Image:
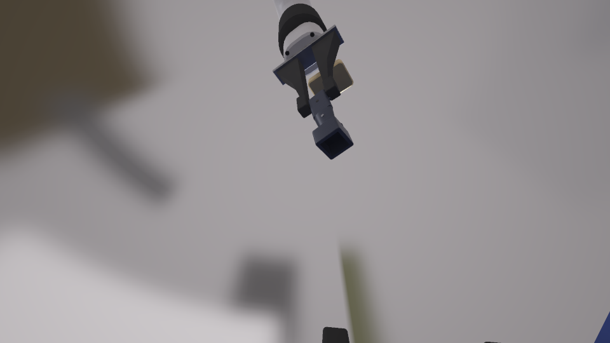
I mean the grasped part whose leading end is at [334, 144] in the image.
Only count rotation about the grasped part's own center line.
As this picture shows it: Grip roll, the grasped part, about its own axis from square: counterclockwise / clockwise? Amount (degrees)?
counterclockwise, 5°

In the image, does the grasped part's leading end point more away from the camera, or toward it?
toward

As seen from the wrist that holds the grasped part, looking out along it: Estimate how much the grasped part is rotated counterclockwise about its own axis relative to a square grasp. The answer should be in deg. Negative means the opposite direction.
-5
